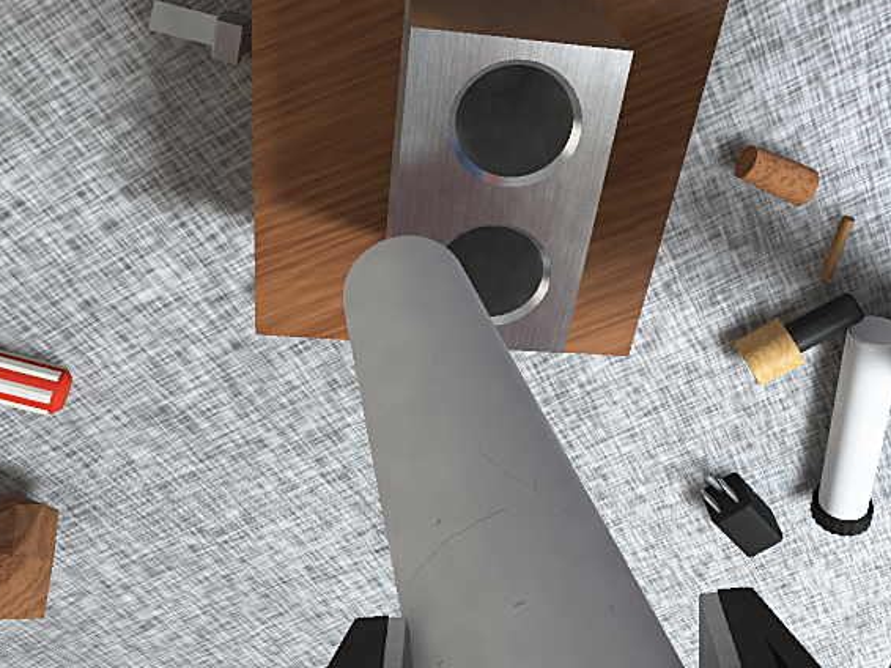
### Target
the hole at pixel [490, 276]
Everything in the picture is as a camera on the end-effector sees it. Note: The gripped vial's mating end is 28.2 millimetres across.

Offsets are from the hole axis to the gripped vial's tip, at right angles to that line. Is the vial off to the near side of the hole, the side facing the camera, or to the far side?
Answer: near

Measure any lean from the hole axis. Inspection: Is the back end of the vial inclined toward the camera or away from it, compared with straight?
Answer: The back end is inclined 9° toward the camera.

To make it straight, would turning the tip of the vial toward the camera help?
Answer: Yes

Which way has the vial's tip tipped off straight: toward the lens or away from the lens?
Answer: Away from the lens, by 9°.

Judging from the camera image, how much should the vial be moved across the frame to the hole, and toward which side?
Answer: 22.1 mm toward the right

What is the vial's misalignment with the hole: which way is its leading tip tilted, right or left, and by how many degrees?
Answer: Left, 9 degrees
